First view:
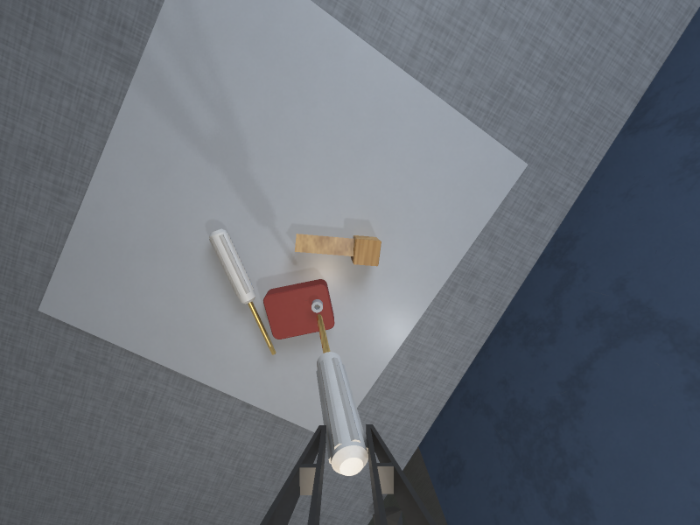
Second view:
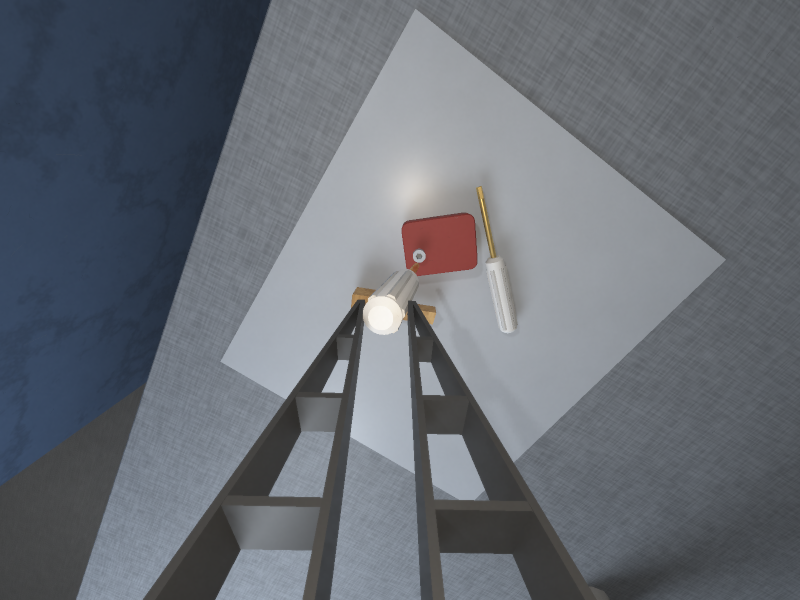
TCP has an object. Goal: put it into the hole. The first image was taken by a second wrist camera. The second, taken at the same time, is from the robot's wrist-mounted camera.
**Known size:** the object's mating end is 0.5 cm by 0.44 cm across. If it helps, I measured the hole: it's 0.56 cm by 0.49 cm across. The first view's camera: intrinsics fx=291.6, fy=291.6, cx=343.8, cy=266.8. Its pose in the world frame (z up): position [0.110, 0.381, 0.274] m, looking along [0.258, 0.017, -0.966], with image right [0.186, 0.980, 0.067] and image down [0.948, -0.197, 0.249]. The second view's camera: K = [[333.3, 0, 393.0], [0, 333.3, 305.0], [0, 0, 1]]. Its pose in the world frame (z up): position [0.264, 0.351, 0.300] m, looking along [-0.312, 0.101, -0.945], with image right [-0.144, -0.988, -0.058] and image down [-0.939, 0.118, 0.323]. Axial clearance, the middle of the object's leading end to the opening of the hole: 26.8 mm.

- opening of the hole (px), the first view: [317, 307]
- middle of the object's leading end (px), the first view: [319, 316]
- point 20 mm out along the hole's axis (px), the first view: [316, 316]
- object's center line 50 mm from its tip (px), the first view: [326, 349]
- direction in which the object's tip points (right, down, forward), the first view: [-0.18, -0.30, 0.94]
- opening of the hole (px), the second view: [419, 256]
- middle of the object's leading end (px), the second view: [416, 265]
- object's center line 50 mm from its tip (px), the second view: [408, 277]
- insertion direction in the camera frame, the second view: [0.06, -0.32, 0.94]
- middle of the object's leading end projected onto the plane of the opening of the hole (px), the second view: [416, 259]
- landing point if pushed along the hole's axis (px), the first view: [319, 304]

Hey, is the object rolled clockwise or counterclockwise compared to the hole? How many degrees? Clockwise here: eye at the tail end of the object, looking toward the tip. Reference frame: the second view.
Hard to tell from this view: somewhere between 33° clockwise and 7° counterclockwise. I'd look again from closer, or from another side.

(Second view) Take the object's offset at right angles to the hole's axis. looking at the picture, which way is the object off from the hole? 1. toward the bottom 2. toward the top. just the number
1

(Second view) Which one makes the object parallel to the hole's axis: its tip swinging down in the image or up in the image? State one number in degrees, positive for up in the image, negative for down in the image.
+3

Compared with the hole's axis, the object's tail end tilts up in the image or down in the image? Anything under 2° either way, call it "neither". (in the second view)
up

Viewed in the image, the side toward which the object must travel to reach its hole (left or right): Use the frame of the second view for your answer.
Right

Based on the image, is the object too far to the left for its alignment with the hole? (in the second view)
Yes
